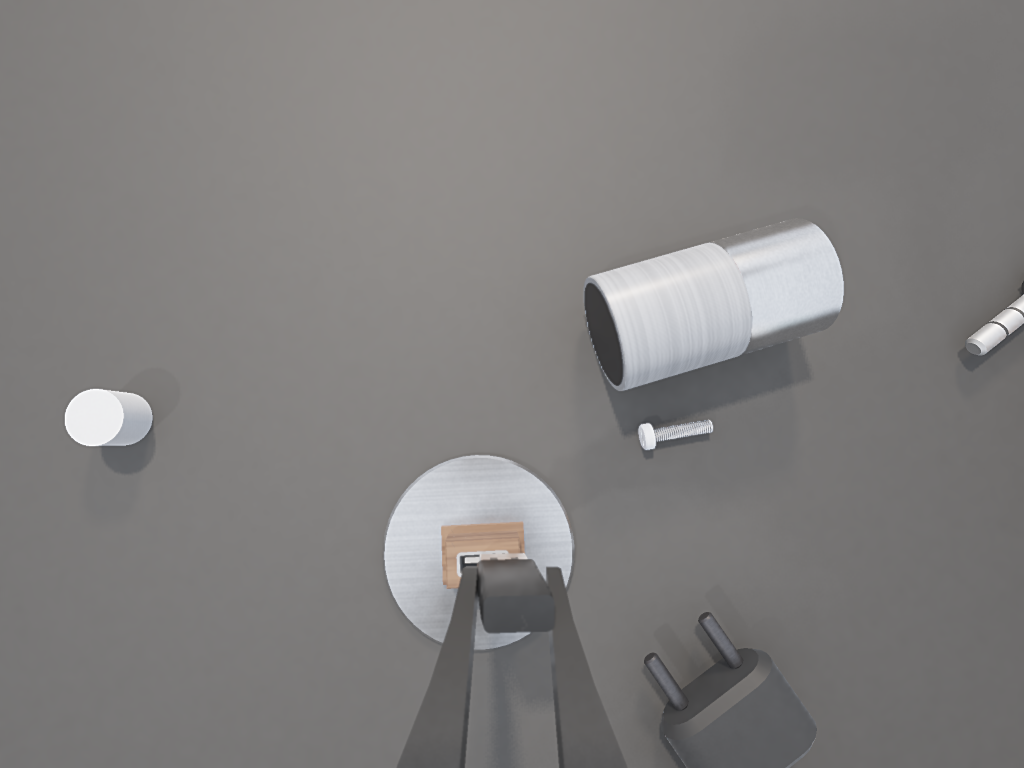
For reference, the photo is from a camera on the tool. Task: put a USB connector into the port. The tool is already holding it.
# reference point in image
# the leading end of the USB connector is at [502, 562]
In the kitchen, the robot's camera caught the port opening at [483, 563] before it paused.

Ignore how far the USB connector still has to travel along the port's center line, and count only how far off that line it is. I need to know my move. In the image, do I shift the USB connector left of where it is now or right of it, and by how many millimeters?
Left of it, 5.0 mm
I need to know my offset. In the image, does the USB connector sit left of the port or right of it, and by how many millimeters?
Right of it, 5.0 mm
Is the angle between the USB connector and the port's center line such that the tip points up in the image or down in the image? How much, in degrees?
up, 1.2°
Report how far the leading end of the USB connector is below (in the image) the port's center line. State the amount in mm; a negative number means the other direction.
-0.4
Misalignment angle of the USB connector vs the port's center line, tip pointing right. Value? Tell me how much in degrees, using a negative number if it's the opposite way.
-2.7
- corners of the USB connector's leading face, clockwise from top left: [479, 553], [525, 552], [525, 570], [479, 571]
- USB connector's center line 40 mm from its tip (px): [517, 610]
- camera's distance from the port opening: 15.9 cm
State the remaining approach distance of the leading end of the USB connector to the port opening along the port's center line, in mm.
Hard to tell when looking along the axis: about 0 to 4 mm. A look from the side would help.
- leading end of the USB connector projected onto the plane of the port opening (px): [502, 561]
